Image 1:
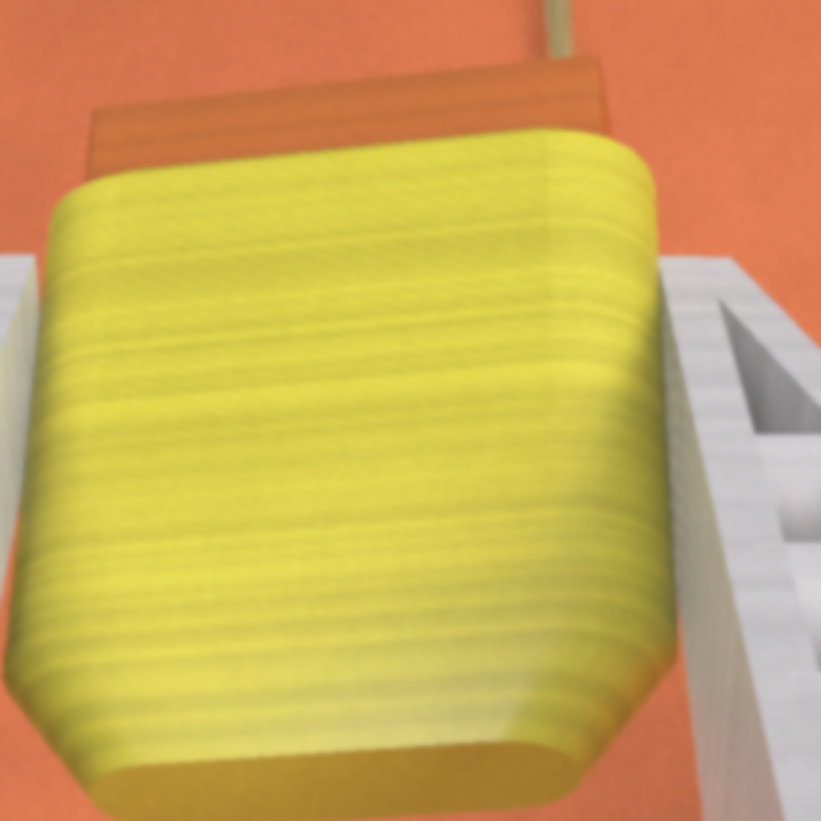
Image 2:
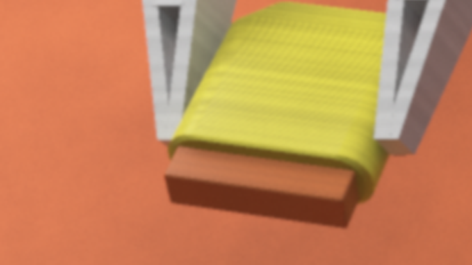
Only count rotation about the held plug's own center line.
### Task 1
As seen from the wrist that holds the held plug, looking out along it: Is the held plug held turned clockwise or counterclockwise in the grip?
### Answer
Counterclockwise
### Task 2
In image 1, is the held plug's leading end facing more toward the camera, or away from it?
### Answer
Away
